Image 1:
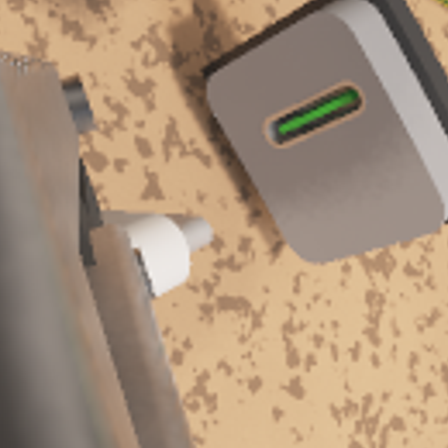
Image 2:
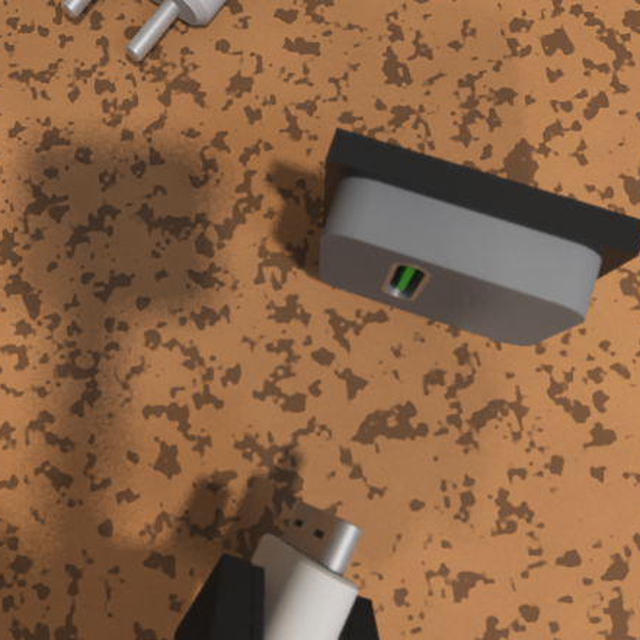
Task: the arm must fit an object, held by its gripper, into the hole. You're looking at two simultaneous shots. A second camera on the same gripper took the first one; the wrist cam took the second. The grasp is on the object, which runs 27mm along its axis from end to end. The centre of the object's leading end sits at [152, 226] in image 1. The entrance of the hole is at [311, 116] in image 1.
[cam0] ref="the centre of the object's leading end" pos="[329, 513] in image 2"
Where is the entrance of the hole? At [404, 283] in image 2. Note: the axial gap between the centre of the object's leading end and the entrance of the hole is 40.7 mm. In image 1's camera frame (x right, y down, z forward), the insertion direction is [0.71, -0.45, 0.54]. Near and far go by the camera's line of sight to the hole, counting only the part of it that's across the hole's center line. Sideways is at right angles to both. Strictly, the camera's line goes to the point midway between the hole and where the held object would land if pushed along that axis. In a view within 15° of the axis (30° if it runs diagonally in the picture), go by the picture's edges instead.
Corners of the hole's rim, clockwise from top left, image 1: [263, 125], [351, 82], [365, 106], [276, 147]
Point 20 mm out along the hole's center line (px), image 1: [243, 163]
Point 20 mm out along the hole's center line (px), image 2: [368, 393]
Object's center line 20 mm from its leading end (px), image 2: [273, 632]
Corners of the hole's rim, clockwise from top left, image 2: [398, 262], [427, 271], [409, 300], [385, 292]
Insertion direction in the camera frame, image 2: [0.33, -0.93, 0.17]
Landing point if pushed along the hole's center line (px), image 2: [403, 284]
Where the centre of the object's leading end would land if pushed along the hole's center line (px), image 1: [307, 119]
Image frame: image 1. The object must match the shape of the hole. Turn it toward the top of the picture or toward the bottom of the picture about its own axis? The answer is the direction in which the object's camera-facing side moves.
Up
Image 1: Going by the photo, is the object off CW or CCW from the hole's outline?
It's off 19.1° CW.
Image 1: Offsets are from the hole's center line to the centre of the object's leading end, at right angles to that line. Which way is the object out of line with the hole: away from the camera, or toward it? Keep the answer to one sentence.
It is out of line away from the camera.
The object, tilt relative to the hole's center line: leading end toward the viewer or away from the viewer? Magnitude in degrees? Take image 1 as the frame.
Away, 7.0°
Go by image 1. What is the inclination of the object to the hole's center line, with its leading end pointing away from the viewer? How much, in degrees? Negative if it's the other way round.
7.0
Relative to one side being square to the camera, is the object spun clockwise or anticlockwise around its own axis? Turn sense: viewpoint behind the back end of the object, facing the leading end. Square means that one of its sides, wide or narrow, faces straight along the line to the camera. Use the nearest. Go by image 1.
Clockwise
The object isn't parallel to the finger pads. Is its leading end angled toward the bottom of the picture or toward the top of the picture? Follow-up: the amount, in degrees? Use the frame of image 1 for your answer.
Can't tell exactly from this view: probably between 12.0° up and 16.0° down. A closer look or another angle would help.
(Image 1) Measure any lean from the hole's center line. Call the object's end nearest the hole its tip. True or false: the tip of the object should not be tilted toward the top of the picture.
False
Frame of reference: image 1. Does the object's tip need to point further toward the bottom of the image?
No
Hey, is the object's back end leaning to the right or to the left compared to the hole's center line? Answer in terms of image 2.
Left
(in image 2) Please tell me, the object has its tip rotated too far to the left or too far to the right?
Too far to the right.
